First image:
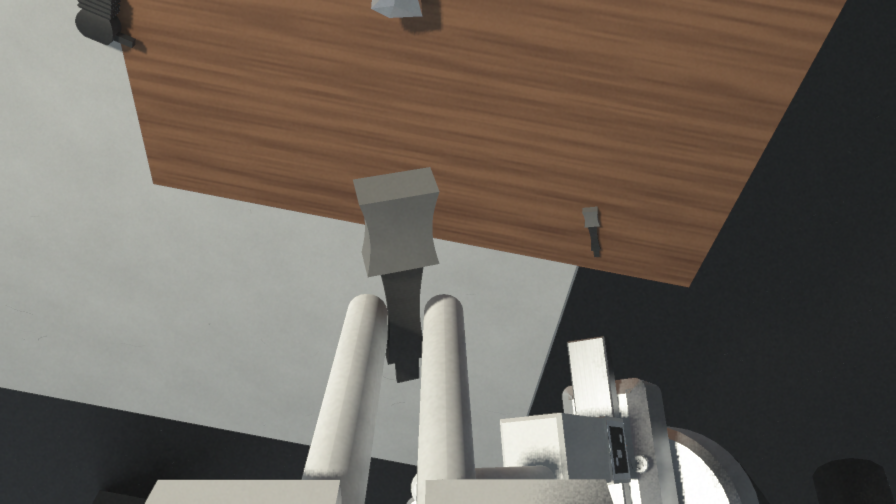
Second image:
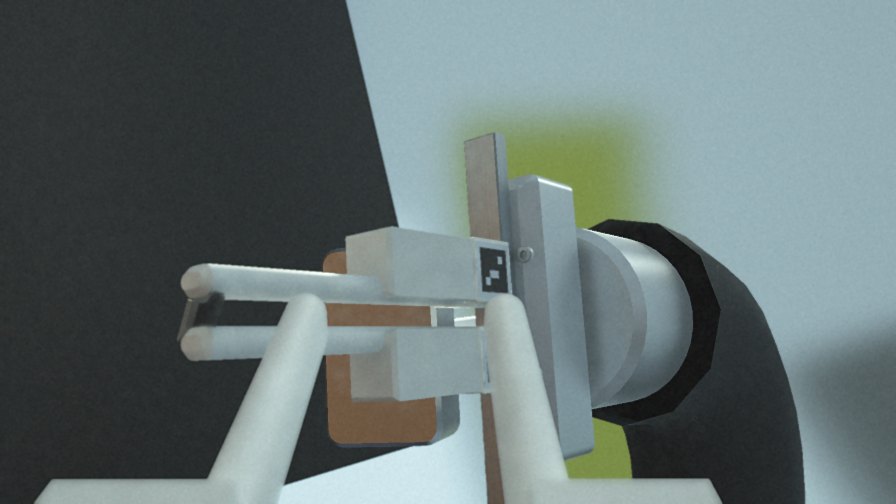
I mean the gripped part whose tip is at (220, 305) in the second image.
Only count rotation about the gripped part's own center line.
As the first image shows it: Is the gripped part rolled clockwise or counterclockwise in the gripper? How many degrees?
Counterclockwise, 14°

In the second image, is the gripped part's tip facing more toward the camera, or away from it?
Toward
